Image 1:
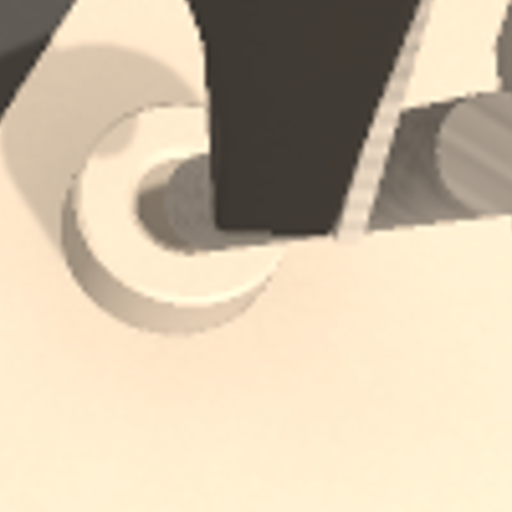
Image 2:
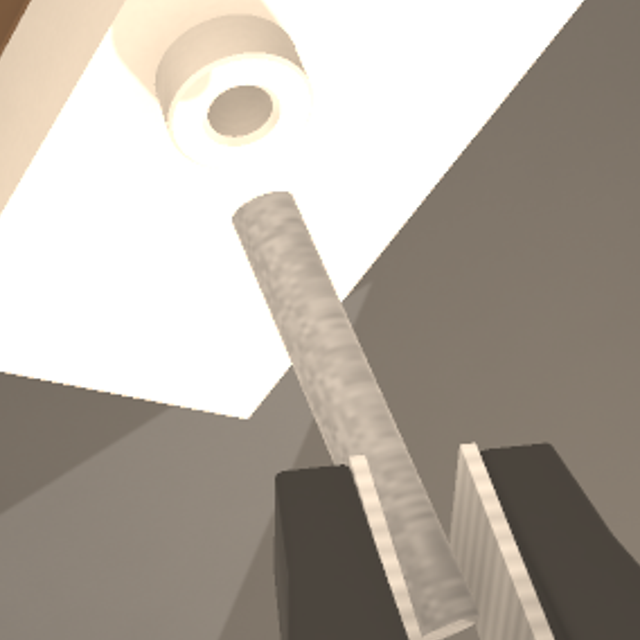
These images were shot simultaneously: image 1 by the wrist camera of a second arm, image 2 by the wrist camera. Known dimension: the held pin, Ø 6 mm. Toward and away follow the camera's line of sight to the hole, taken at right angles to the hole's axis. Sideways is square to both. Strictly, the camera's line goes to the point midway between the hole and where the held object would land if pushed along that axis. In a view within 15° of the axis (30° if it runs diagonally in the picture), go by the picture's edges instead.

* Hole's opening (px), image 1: (185, 200)
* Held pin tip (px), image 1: (212, 201)
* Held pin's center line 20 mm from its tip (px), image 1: (339, 179)
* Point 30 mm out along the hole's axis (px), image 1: (286, 0)
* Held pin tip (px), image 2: (262, 209)
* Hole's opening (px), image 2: (241, 115)
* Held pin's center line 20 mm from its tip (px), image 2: (349, 408)
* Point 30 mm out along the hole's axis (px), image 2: (329, 359)
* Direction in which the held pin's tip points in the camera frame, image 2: [-0.33, -0.83, 0.44]
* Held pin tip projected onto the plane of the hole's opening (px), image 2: (239, 144)
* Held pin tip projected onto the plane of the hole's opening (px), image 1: (185, 252)
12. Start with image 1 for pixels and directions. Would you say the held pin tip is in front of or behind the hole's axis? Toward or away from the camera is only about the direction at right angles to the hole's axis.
In front
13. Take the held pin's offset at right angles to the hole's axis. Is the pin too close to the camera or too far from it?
Too close
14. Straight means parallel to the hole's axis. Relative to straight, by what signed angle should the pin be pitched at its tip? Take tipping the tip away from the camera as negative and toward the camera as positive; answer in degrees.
+12°
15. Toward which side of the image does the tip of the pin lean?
Left
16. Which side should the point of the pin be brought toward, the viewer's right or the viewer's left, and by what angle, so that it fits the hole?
The viewer's right, 15°
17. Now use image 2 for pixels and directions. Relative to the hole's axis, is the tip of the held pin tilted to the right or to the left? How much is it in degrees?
4° left
